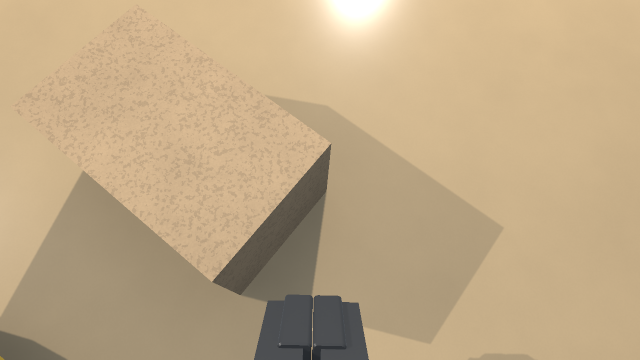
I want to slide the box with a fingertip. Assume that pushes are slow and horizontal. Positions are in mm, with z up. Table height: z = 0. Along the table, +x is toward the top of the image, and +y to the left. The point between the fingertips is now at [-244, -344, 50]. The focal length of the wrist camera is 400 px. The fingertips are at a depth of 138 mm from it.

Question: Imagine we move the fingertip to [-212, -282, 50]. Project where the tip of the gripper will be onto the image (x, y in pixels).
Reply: [143, 233]

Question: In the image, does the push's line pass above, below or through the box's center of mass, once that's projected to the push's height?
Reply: Below it

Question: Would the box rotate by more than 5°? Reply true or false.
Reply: true
